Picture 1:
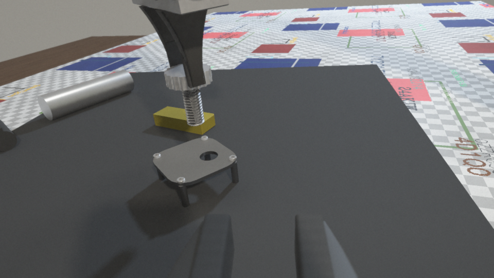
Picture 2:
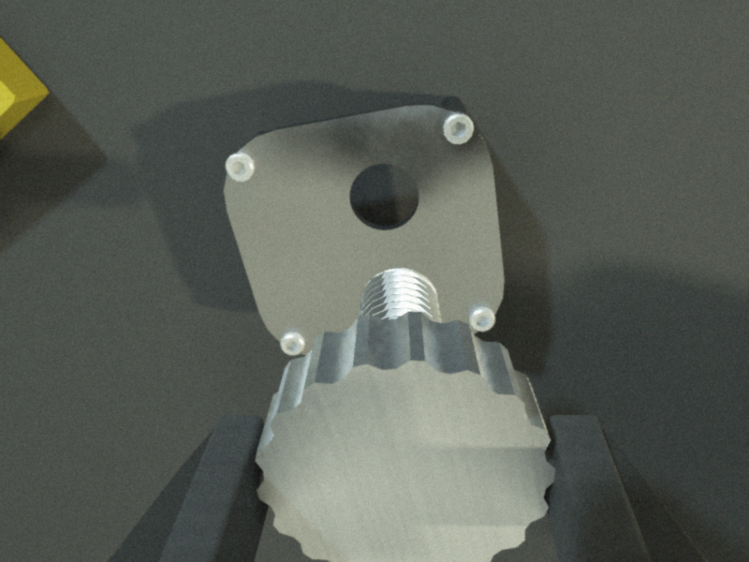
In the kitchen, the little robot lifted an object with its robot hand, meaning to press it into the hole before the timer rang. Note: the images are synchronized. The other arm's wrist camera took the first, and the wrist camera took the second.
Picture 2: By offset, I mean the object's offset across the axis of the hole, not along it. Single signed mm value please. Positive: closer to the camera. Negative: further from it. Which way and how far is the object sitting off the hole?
-6
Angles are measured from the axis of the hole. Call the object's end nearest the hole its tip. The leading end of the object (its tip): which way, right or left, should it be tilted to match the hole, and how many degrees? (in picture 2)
Right, 2°
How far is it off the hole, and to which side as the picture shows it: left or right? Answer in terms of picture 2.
4 mm to the right
